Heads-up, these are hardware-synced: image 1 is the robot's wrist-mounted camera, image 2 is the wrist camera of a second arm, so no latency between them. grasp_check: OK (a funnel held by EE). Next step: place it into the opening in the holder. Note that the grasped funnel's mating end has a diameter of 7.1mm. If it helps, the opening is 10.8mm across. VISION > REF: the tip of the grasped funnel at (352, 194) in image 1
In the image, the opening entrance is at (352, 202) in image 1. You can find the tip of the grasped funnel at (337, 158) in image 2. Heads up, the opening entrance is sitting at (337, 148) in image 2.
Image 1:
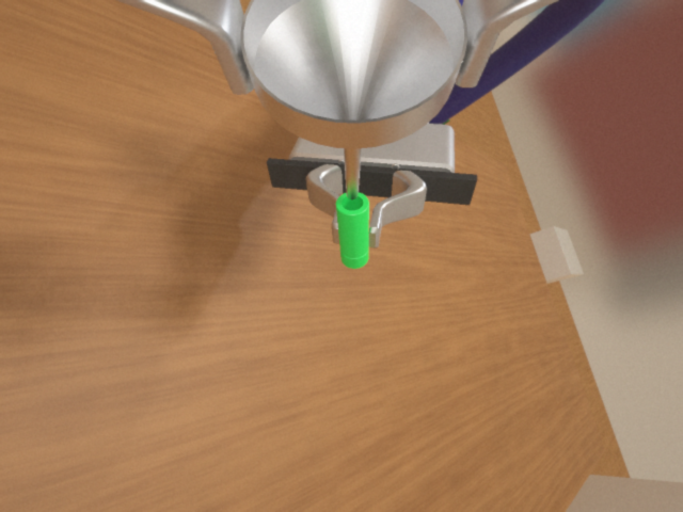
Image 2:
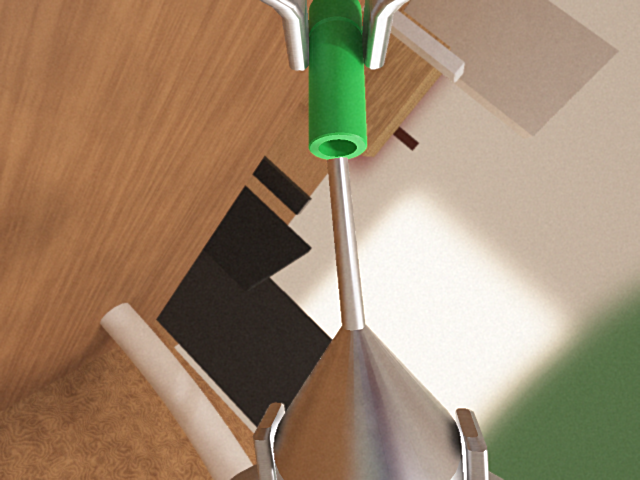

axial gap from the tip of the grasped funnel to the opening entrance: 3.9 mm
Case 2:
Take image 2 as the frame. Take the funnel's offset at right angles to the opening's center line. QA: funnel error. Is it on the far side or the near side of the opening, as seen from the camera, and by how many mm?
Near side, 1.7 mm
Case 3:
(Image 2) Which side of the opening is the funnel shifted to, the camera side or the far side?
The camera side, 1.7 mm.
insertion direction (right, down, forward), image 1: [0.05, 0.62, 0.79]
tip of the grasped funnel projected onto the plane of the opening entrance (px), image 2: (337, 145)
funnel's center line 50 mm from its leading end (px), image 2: (354, 332)
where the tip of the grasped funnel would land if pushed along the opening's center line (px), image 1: (352, 200)
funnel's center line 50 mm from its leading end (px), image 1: (352, 130)
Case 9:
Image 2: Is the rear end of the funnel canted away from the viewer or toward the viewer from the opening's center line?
away
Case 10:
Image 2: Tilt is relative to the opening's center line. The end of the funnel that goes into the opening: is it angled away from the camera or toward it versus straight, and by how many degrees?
Toward the camera, 20°
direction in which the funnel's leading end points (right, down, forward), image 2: [-0.11, -0.99, -0.13]
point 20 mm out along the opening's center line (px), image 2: (339, 217)
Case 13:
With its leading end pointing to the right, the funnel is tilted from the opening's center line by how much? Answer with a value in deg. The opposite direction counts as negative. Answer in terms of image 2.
-4
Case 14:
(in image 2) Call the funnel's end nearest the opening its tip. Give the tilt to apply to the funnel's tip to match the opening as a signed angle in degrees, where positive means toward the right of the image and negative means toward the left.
+4°
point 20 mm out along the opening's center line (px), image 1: (351, 170)
